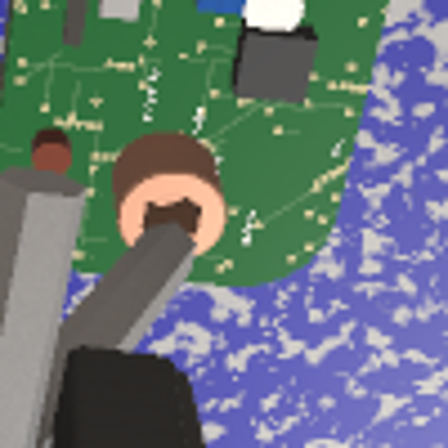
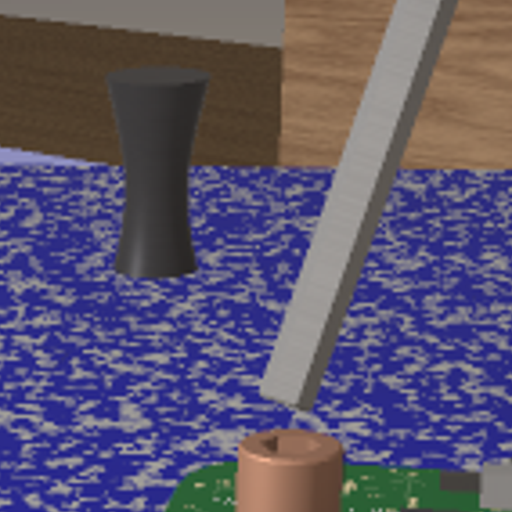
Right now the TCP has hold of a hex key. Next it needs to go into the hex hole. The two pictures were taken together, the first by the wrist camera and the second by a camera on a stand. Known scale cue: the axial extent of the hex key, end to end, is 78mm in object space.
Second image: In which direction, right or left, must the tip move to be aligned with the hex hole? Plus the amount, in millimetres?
right, 1.1 mm

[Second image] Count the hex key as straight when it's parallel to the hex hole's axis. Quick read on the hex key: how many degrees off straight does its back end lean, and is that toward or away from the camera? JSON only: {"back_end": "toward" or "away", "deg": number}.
{"back_end": "away", "deg": 18.6}

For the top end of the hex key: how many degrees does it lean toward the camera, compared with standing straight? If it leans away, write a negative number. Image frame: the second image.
-18.6°

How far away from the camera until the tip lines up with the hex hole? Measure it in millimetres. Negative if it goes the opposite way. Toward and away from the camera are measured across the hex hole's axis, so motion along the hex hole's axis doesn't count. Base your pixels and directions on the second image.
-0.7

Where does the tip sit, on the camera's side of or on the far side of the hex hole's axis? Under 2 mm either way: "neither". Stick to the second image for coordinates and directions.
neither

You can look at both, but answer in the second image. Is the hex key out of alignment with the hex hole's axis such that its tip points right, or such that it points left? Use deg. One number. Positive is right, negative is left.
-17.5

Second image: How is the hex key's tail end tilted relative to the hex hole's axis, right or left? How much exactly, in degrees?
right, 17.5 degrees
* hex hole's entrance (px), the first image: [171, 218]
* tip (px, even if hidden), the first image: [169, 248]
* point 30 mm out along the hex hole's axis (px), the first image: [197, 366]
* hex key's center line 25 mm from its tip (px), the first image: [122, 306]
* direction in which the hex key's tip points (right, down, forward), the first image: [0.37, -0.15, 0.92]
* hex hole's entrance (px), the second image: [290, 444]
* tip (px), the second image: [283, 404]
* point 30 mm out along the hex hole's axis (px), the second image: [299, 219]
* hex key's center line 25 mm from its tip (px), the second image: [348, 221]
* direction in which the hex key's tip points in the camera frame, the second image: [-0.32, 0.94, 0.14]
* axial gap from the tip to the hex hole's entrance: 5.2 mm
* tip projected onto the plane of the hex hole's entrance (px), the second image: [282, 442]
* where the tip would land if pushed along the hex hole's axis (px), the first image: [165, 225]

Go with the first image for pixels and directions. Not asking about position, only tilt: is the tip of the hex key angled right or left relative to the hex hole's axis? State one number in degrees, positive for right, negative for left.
+14.0

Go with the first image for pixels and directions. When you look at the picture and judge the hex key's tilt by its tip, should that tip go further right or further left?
The tip should go further left.
